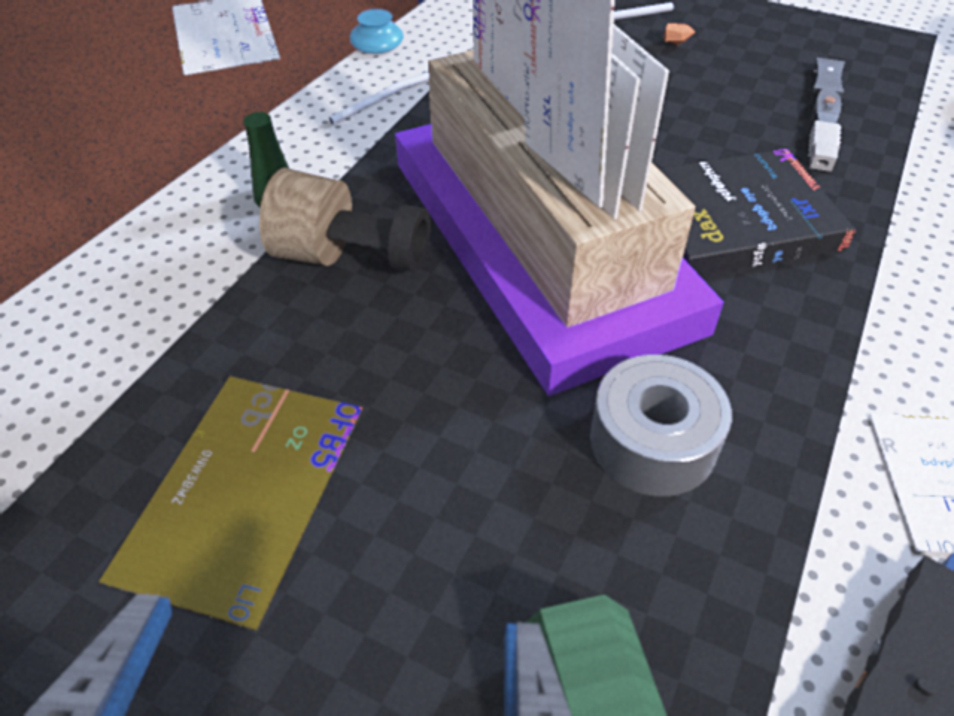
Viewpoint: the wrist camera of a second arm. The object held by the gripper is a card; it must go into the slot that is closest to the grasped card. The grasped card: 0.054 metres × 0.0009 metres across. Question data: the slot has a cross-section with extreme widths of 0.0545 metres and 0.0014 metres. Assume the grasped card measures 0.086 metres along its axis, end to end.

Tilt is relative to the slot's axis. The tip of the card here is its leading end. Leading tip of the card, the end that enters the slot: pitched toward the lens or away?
Toward the lens
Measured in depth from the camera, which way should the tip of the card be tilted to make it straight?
Away from the camera
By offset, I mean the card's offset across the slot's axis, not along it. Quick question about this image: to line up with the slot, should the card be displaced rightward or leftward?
It should be displaced leftward.
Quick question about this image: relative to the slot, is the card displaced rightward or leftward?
It's displaced rightward.
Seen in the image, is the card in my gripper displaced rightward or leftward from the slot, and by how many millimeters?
Rightward, 2.8 mm
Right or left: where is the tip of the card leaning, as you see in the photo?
right
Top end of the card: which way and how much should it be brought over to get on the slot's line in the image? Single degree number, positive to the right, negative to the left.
4°
